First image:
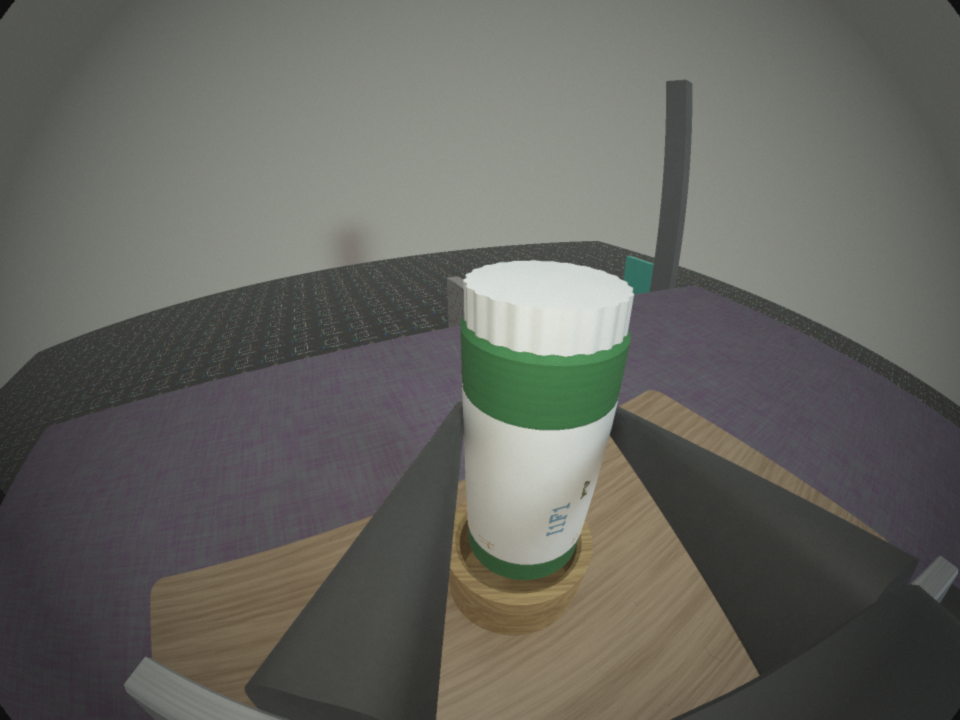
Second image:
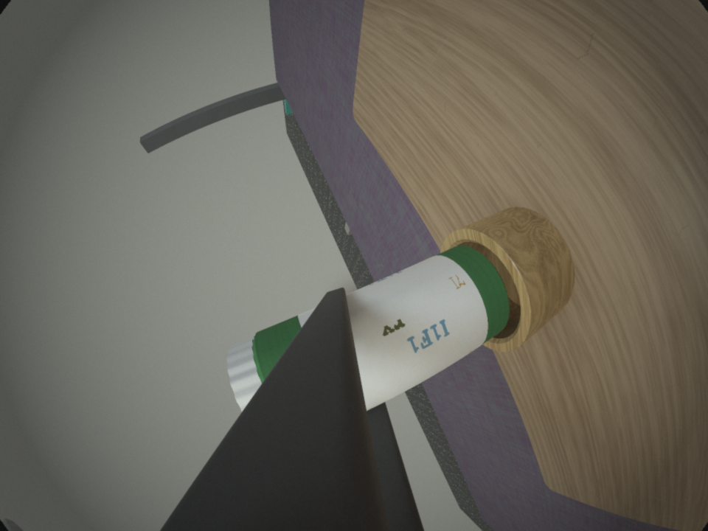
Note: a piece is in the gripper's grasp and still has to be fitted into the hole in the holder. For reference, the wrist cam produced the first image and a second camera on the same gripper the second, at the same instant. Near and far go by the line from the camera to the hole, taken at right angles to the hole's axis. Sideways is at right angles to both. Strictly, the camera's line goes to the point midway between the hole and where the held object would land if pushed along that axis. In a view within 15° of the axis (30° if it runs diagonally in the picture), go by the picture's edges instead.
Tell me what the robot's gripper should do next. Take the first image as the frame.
It's lined up and straight, so push it straight in.
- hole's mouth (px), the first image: [519, 538]
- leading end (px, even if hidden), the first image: [522, 535]
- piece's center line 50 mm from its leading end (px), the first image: [532, 464]
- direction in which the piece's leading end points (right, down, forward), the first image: [0.00, 0.88, 0.48]
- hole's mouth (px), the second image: [478, 293]
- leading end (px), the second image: [476, 290]
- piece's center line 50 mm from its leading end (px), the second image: [397, 332]
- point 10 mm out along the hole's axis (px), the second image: [464, 301]
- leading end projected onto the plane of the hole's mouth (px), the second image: [476, 289]
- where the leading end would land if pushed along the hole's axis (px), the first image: [522, 535]
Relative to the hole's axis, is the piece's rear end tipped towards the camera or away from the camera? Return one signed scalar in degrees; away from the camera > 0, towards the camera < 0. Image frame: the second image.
0
